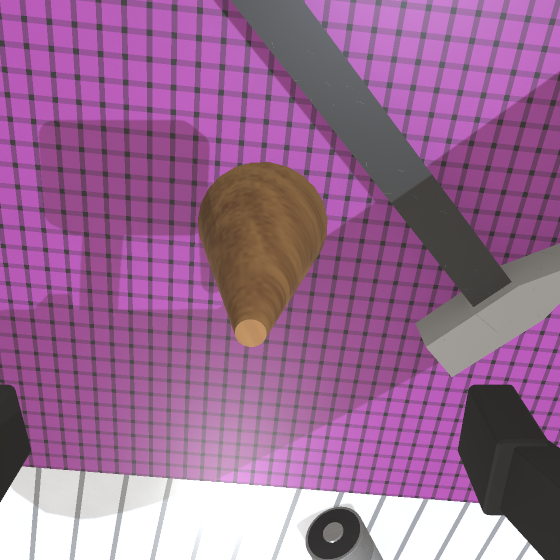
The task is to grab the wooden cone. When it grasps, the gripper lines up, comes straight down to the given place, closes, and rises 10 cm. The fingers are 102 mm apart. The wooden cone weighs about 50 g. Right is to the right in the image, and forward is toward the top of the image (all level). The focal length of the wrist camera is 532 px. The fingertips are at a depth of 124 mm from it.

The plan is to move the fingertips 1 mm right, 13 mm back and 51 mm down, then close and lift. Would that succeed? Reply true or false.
false

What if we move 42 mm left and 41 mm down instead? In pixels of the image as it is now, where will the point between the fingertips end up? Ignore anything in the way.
(113, 329)

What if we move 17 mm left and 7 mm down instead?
(175, 399)

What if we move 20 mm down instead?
(247, 369)

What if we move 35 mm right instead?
(394, 420)

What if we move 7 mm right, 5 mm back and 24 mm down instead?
(273, 378)

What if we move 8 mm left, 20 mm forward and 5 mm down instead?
(206, 335)

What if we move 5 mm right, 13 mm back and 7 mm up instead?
(264, 483)

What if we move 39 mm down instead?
(251, 332)
